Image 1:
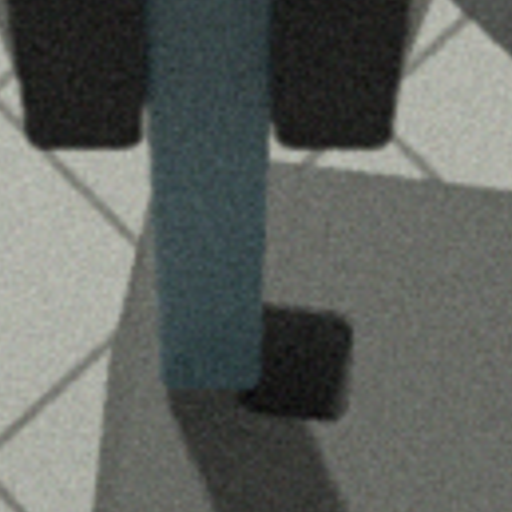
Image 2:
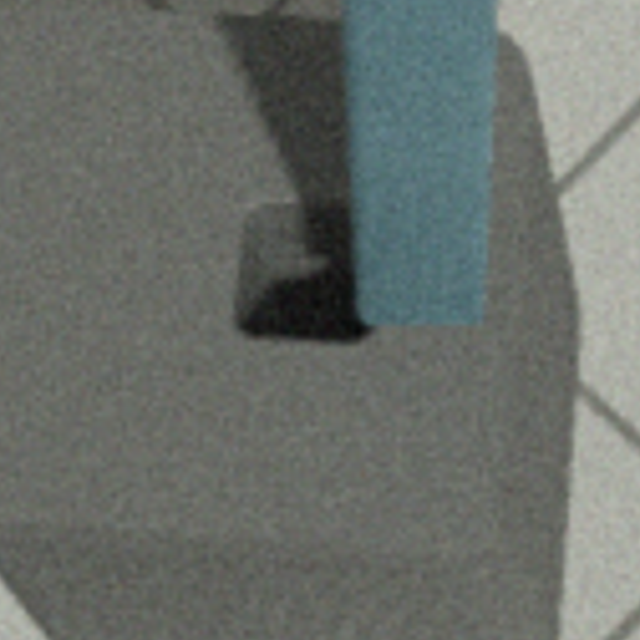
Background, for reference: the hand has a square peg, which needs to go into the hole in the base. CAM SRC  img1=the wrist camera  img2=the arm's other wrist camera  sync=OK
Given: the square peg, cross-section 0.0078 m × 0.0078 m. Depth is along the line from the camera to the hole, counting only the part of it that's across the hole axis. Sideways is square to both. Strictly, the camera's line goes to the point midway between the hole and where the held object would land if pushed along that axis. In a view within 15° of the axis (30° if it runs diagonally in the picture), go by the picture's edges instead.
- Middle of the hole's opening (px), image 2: (308, 269)
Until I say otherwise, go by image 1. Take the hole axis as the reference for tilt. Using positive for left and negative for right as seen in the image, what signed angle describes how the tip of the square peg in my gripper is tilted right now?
-6°
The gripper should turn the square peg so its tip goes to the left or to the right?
So the tip goes to the left.
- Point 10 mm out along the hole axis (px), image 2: (285, 211)
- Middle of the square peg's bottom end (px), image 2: (420, 264)
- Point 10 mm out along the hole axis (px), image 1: (314, 323)
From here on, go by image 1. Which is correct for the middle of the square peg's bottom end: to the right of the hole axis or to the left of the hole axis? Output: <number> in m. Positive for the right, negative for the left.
-0.0071
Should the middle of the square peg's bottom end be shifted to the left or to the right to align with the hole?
Right
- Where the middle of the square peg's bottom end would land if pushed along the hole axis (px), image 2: (424, 276)
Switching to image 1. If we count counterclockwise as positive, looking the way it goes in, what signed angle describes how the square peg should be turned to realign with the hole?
-5°
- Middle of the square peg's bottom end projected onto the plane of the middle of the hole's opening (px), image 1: (206, 350)
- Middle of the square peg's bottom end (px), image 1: (209, 341)
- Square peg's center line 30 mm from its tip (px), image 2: (419, 81)
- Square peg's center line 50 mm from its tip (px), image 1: (208, 75)
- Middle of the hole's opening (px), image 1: (297, 363)
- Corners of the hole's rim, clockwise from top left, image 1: (246, 303), (356, 317), (348, 424), (236, 410)
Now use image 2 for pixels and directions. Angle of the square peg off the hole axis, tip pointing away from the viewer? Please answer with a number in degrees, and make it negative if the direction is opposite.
3
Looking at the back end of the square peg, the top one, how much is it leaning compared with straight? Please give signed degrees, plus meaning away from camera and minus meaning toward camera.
-3°
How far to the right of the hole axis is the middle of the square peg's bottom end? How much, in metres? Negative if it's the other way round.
0.0066
